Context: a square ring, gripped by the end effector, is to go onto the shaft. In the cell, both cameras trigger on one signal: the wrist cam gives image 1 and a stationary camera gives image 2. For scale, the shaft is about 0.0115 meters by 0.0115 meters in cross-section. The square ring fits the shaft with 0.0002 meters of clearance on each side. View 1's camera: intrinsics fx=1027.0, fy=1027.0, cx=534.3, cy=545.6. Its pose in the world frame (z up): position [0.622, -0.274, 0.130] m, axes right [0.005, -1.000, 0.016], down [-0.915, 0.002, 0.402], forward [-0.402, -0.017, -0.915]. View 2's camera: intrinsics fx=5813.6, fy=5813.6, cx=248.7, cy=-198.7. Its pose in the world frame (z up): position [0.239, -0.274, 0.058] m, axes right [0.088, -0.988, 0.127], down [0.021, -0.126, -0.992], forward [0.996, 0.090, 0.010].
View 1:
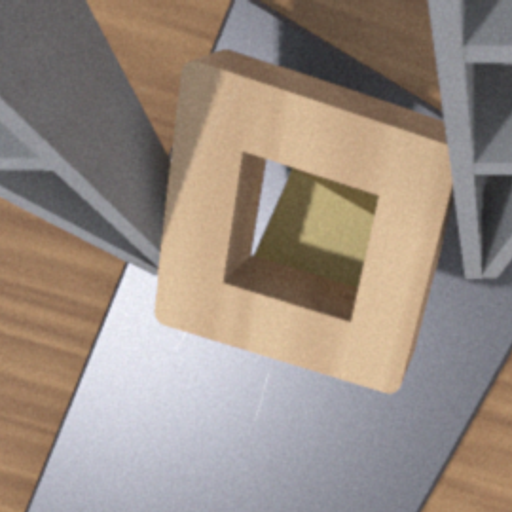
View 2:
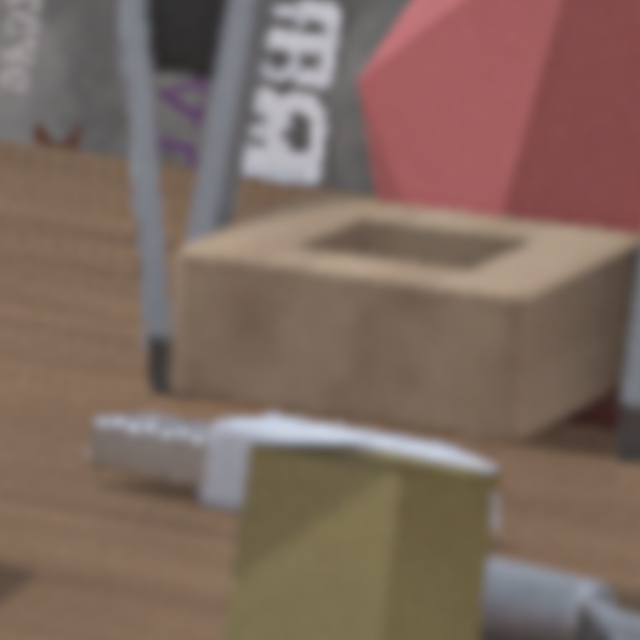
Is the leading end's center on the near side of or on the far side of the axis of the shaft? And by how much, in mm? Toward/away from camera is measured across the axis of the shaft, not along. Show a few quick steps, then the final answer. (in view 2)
View 2: leading end at (407, 385), shaft at (374, 457)
View 1: leading end at (322, 214), shaft at (320, 250)
Let g be the gap along the axis, d the offset away from view 2's camera, and s the offset to the right in view 2
s ≈ 1.5 mm
In view 2 it looks 4.8 mm out along the axis: 1.0 g + 0.1 d = 4.8
In view 1 it looks -2.5 mm across the axis (down is positive): -0.84 d + 0.55 s = -2.5
Solving: g = 4.4 mm, d = 4.0 mm
Final answer: Far side, 4.0 mm
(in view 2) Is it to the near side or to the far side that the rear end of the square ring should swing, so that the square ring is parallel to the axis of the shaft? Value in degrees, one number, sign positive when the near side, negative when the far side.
-8
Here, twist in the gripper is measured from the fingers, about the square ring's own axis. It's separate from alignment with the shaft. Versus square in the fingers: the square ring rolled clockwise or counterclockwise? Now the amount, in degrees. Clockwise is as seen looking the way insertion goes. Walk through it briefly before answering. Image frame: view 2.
Across its leading end, its midline runs from (237, 361) to (581, 410)
Square in the fingers, that would run from (223, 372) to (591, 399)
So it's rolled about 16° clockwise
Final answer: Clockwise, 16 degrees
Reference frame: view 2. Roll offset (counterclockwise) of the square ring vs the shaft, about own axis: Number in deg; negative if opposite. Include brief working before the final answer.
Across its leading end, its midline runs from (237, 361) to (581, 410)
Matched to the shaft, that would run from (256, 355) to (563, 417)
So it's rolled about 12° counterclockwise
Final answer: 12
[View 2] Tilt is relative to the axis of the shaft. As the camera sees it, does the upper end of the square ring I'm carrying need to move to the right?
Yes
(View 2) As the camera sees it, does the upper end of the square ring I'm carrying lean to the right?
No
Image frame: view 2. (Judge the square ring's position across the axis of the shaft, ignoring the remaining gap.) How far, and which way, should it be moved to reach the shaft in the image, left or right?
1.5 mm left
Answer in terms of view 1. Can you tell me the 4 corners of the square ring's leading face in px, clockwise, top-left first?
(218, 44), (472, 130), (412, 361), (186, 291)
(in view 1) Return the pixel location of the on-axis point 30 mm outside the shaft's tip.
(250, 306)
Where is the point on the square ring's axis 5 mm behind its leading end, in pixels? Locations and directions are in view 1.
(310, 228)
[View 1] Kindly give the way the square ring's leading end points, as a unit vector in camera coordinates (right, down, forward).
[0.05, -0.52, 0.85]
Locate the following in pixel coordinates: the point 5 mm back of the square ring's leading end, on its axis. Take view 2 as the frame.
(411, 309)
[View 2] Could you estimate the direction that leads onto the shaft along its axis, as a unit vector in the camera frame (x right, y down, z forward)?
[-0.13, 0.99, -0.01]
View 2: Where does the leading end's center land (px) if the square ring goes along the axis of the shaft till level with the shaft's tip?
(398, 454)
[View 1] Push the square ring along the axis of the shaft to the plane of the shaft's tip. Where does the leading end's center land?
(329, 210)
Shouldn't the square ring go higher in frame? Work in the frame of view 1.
No
